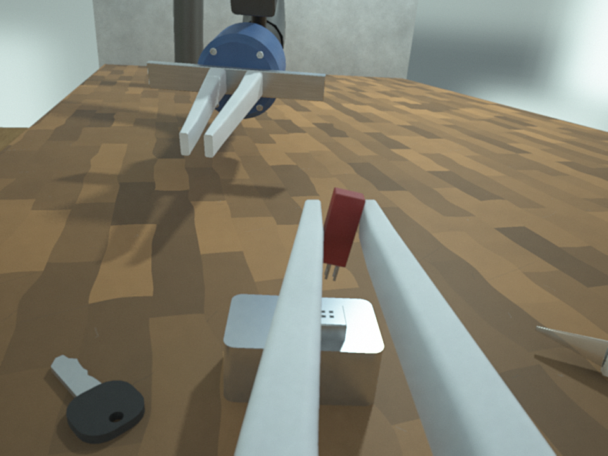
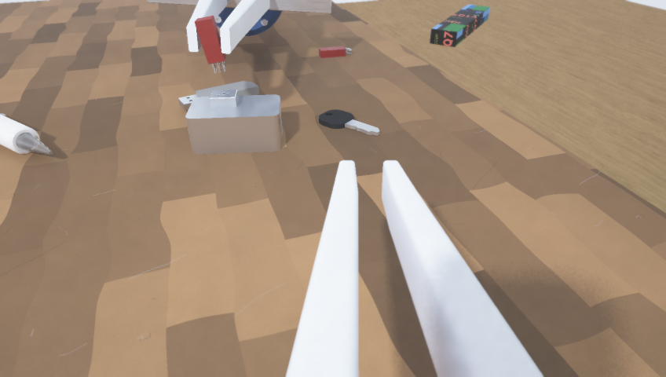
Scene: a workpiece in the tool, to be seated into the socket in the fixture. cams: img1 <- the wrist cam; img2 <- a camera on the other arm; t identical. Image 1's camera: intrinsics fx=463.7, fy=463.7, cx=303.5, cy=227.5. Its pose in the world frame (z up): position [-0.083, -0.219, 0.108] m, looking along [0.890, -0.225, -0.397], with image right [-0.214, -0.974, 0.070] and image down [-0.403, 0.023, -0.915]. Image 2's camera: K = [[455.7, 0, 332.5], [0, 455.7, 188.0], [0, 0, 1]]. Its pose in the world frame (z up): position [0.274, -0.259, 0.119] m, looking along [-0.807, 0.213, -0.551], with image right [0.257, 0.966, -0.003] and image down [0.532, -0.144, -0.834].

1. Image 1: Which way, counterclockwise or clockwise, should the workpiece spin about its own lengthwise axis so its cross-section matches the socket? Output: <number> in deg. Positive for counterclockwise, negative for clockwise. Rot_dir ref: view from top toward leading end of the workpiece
2

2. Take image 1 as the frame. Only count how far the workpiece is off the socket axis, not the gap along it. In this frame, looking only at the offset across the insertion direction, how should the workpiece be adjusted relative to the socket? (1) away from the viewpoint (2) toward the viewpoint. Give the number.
2

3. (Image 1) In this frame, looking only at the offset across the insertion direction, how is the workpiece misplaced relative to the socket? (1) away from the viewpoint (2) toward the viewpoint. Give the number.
1

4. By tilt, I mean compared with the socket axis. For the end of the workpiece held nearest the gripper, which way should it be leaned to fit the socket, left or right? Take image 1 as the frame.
left
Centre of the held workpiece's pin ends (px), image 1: (325, 276)
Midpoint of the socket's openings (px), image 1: (323, 313)
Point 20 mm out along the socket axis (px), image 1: (329, 256)
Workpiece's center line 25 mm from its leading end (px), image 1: (347, 200)
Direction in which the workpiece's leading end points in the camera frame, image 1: [-0.23, 0.90, 0.38]
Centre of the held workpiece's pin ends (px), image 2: (220, 71)
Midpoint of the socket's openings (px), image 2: (223, 93)
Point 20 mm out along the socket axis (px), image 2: (218, 56)
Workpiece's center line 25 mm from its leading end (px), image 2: (205, 22)
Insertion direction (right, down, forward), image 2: [0.00, 0.83, 0.55]
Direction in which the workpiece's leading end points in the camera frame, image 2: [0.17, 0.81, 0.56]
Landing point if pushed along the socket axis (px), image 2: (224, 94)
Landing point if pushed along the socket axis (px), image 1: (322, 312)
